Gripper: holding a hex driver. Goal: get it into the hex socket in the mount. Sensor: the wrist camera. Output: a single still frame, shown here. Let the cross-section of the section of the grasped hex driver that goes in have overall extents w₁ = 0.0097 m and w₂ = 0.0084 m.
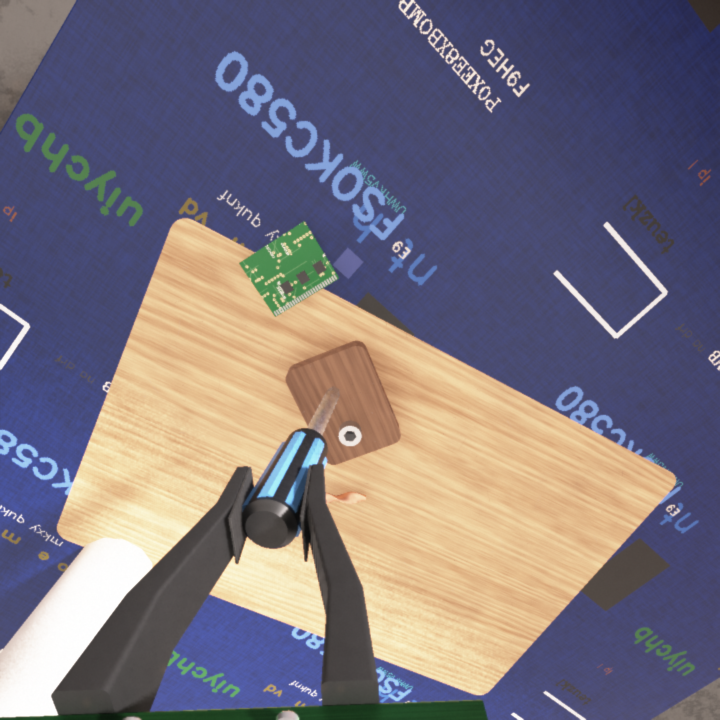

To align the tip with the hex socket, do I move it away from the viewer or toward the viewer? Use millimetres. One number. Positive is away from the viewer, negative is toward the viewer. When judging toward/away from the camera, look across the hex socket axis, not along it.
41
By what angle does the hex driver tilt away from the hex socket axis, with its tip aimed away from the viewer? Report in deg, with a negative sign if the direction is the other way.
2.2
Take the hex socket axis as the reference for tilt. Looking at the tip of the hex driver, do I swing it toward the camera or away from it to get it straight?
Toward
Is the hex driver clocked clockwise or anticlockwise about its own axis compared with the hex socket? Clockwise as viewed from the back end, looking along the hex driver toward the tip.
Clockwise
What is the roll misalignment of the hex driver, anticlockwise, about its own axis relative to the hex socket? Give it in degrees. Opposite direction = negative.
-20.4
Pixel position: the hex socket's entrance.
[350, 436]
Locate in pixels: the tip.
[333, 392]
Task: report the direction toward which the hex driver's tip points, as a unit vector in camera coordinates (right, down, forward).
[0.12, -0.28, 0.95]
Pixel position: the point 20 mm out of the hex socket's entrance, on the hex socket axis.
[349, 449]
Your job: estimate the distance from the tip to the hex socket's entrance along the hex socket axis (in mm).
11
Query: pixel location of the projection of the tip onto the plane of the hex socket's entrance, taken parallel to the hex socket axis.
[334, 386]
